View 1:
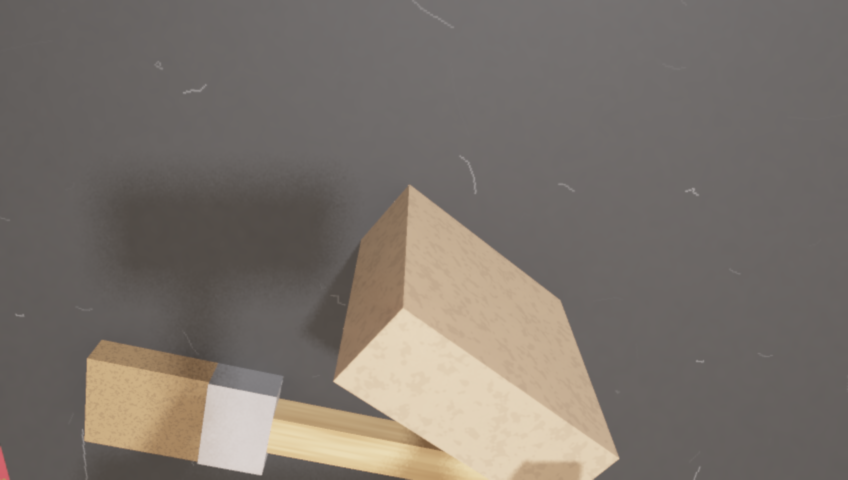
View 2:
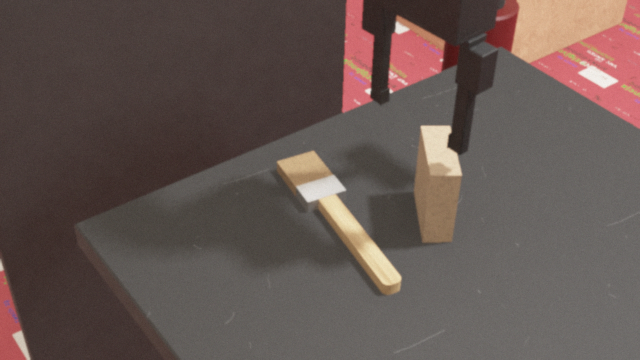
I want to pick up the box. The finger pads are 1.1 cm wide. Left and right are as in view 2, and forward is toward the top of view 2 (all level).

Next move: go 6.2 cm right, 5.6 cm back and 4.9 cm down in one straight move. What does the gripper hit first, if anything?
The box
